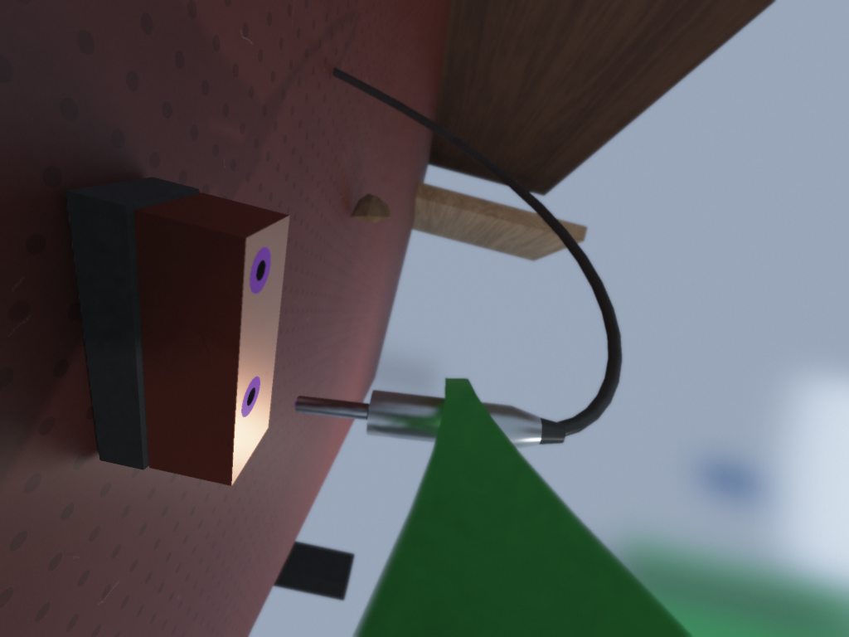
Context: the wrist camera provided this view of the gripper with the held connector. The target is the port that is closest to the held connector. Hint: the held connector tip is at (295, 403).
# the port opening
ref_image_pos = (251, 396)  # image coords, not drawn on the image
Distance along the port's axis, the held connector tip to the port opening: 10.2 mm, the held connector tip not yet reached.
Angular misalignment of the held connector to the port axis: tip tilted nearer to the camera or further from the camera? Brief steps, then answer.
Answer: If it were straight, the held connector would be seen about 79° from end-on
It's seen about 75° from end-on
Its rear end leans 79 - 75 = 4° nearer to the camera, so its tip points further from the camera
So: Further
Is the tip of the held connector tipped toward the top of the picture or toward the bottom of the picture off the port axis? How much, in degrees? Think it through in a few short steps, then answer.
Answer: Tip at (295, 403)
50 mm back along its center line: (502, 426)
If it were straight, that would be at (496, 450)
The difference has a component of 24.3 px toward the top of the picture
At about 4.24 px/mm, that's 24.3 / 4.24 = 5.7 mm
Its rear end leans asin(5.7 / 50) = 7° that way, so its tip points toward the bottom of the picture
So: 7° down
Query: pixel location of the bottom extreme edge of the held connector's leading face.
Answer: (294, 409)
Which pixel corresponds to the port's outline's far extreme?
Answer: (253, 397)
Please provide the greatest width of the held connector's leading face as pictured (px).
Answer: 12
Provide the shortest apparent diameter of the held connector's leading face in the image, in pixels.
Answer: 3
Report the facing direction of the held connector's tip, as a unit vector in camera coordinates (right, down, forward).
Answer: [-0.99, -0.11, -0.01]
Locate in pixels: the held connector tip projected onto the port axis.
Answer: (293, 406)
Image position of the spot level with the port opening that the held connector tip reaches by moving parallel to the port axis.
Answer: (253, 393)
